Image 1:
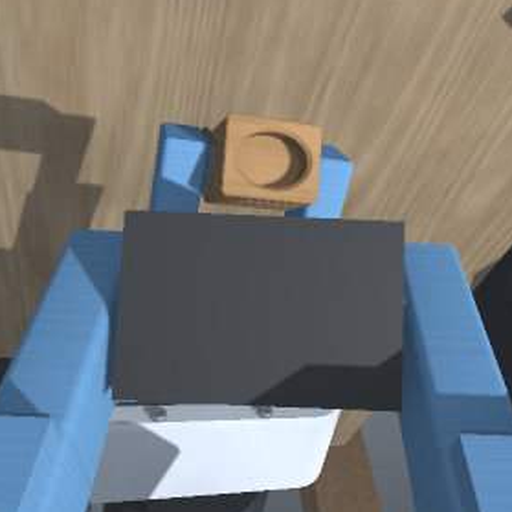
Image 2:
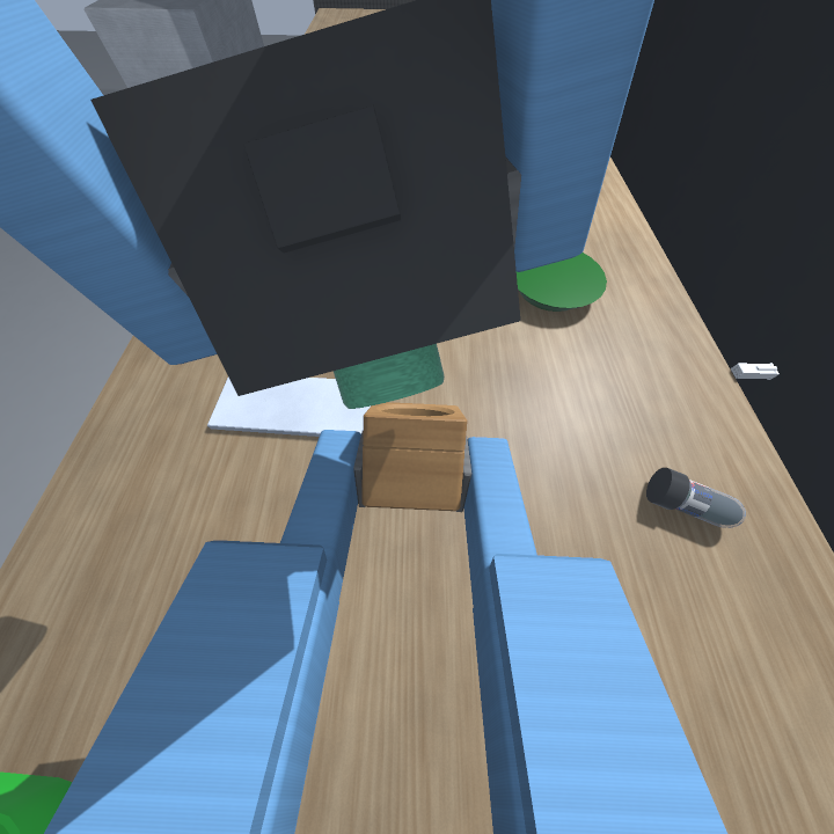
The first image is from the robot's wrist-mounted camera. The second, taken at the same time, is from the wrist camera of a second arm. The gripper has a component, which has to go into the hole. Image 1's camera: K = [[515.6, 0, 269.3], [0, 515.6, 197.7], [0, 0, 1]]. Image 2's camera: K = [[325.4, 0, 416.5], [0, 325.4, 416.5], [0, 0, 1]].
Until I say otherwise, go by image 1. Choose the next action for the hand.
Tilt the component's rear end 3° toward the bottom of the picture and 17° away from the viewer, pivoting on its tip. Move the component 29.7 mm toward the top of the picture and 11.0 mm away from the viewer. Then push it straight in.
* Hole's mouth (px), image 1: [274, 158]
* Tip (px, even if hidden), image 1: [261, 289]
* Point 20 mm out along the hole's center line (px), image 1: [304, 143]
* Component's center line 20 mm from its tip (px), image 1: [261, 297]
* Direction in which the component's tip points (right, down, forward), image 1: [-0.01, 0.10, 0.99]
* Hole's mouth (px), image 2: [415, 409]
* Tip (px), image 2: [395, 394]
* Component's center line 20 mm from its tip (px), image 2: [360, 270]
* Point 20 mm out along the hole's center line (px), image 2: [419, 332]
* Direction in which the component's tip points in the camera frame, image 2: [0.25, 0.94, 0.21]
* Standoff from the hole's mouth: 8.3 mm
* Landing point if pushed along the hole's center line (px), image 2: [393, 442]
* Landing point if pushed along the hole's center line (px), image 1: [251, 286]

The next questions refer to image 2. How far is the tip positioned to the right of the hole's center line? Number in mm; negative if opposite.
-4.3

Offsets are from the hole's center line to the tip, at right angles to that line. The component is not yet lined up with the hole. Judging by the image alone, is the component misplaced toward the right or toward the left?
Toward the left
